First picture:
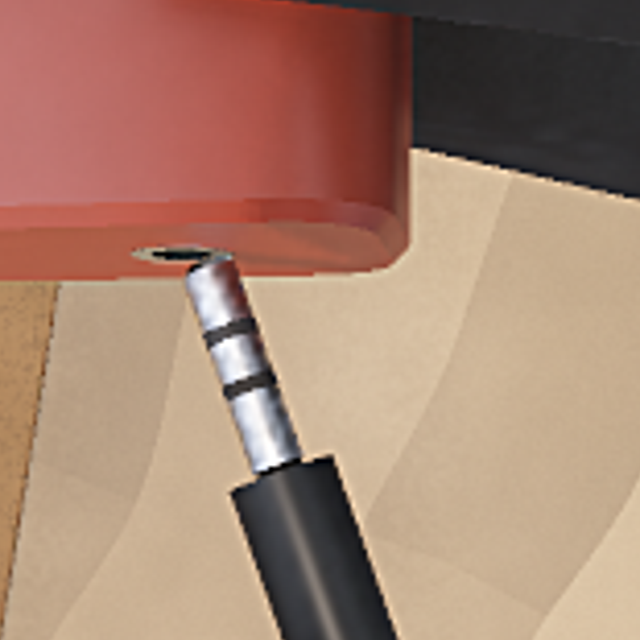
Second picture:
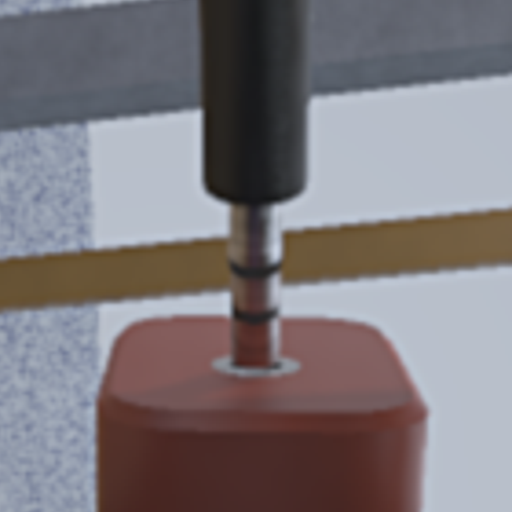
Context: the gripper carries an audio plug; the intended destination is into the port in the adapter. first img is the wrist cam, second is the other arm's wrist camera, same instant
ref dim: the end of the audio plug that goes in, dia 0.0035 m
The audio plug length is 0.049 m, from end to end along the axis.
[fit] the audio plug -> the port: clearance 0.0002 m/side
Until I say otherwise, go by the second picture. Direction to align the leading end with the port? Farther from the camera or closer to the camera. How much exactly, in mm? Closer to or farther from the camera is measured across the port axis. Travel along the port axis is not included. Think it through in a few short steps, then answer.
The second picture: leading end at [255, 362], port at [255, 365]
The first picture: leading end at [206, 263], port at [182, 254]
Let g be the gap along the axis, d the offset away from the second picture's camera, and s the offset to the right in the second picture
s ≈ -0.1 mm
In the second picture it looks 0.2 mm out along the axis: 0.97 g + 0.23 d = 0.2
In the first picture it looks 1.5 mm across the axis (right is positive): -0.98 d - 0.18 s = 1.5
Solving: g = 0.6 mm, d = -1.5 mm
Answer: farther, 1.5 mm

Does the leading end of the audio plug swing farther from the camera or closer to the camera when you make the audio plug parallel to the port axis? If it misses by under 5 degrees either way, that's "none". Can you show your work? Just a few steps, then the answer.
If it were straight, the audio plug would be seen about 77° from end-on
It's seen about 58° from end-on
Its tail end leans 77 - 58 = 19° closer to the camera, so its leading end points farther from the camera
Answer: closer

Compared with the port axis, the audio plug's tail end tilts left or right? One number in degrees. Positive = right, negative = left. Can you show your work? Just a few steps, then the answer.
Leading end at [255, 362]
20 mm back along its center line: [254, 97]
If it were straight, that would be at [262, 74]
The difference has a component of 6.6 px left
At about 15.24 px/mm, that's 6.6 / 15.24 = 0.4 mm
Its tail end leans asin(0.4 / 20) = 1° that way, so its leading end points right
Answer: -1
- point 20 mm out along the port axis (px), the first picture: [184, 572]
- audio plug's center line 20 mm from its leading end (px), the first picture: [312, 562]
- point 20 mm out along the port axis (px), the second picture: [263, 81]
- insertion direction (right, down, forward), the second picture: [-0.01, 0.96, 0.29]
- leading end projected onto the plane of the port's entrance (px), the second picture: [254, 370]
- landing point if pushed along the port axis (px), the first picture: [206, 254]
